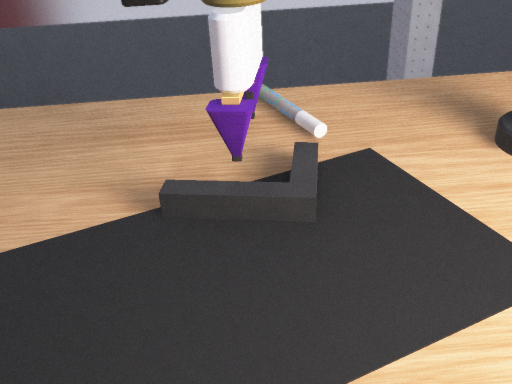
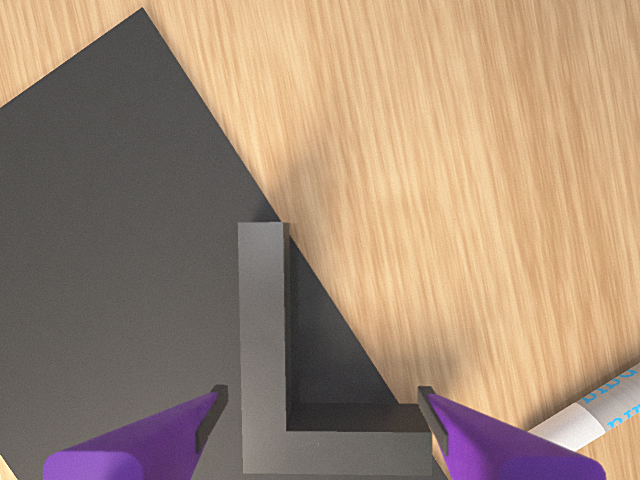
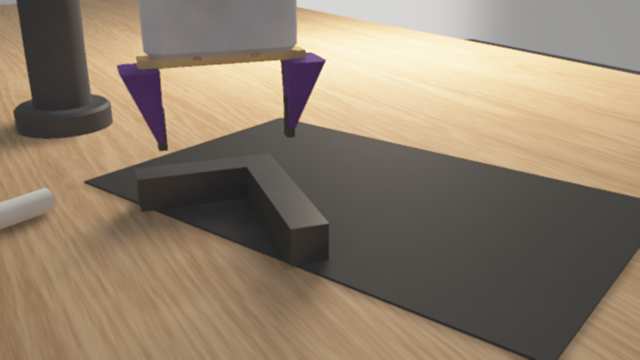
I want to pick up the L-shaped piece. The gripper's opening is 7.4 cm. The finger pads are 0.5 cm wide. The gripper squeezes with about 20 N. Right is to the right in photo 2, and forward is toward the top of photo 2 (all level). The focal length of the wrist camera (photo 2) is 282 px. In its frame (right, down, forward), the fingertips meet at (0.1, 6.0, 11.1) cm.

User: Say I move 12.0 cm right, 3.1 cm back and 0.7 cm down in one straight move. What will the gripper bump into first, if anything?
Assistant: Nothing
